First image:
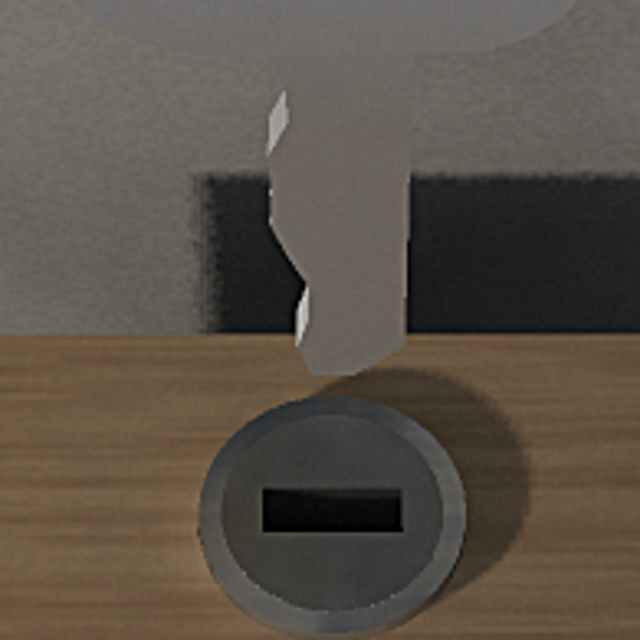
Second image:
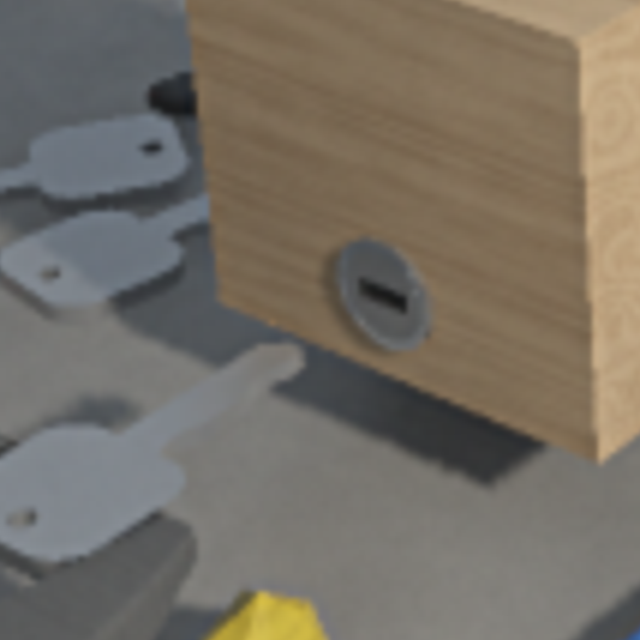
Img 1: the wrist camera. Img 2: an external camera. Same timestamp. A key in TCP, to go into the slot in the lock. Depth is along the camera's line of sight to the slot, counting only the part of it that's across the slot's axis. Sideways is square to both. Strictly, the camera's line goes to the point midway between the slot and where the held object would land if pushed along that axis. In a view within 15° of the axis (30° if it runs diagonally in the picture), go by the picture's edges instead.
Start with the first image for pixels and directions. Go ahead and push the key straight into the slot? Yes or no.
Yes. It's lined up and straight, so push it straight in.
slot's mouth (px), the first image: [332, 510]
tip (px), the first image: [333, 356]
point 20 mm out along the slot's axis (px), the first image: [332, 339]
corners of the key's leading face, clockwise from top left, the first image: [312, 337], [354, 337], [354, 374], [311, 374]
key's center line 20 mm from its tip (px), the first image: [331, 151]
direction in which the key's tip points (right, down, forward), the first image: [0.01, 0.67, 0.74]
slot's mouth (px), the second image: [383, 295]
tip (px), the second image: [296, 353]
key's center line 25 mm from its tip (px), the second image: [167, 437]
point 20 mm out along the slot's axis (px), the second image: [285, 358]
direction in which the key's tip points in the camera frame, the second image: [0.62, -0.42, 0.66]
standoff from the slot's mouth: 18 mm
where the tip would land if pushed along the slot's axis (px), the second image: [383, 296]
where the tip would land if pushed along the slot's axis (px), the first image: [332, 507]
